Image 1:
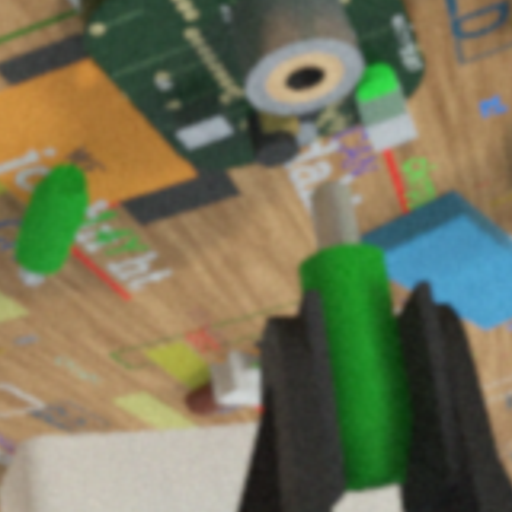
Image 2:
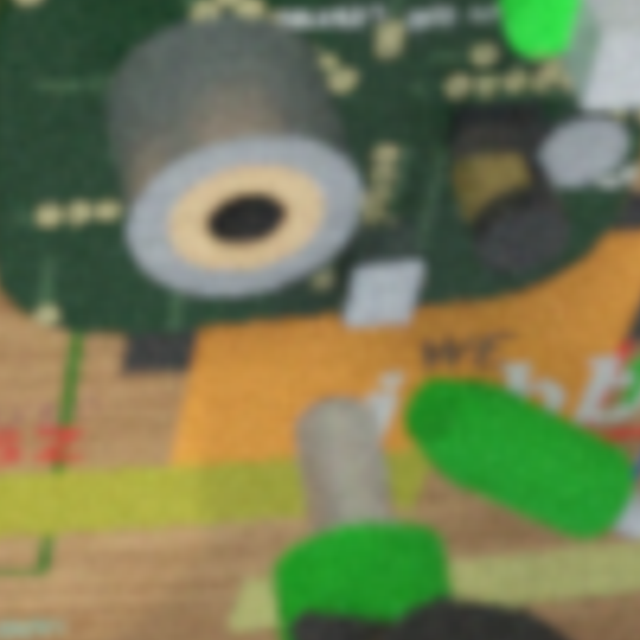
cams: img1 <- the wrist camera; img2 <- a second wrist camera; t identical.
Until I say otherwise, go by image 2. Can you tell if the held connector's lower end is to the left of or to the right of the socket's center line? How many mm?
2.6 mm right
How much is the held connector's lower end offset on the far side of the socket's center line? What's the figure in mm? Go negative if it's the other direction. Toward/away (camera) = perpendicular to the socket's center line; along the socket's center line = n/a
2.3
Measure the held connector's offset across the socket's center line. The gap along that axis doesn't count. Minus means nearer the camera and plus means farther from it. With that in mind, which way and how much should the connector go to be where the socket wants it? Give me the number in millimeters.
-2.3 mm
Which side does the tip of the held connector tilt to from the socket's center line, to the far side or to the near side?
near side
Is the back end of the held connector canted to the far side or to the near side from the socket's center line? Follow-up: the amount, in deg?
4° to the far side
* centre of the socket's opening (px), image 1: (305, 78)
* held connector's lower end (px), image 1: (328, 188)
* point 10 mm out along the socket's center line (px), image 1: (322, 138)
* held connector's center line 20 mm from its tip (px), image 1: (351, 329)
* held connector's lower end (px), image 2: (332, 410)
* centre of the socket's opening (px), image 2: (246, 218)
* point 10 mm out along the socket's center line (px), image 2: (273, 332)
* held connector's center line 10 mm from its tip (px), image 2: (356, 547)
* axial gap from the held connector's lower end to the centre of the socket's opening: 15.7 mm
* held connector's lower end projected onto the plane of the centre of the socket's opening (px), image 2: (286, 229)
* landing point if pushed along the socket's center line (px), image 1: (301, 93)
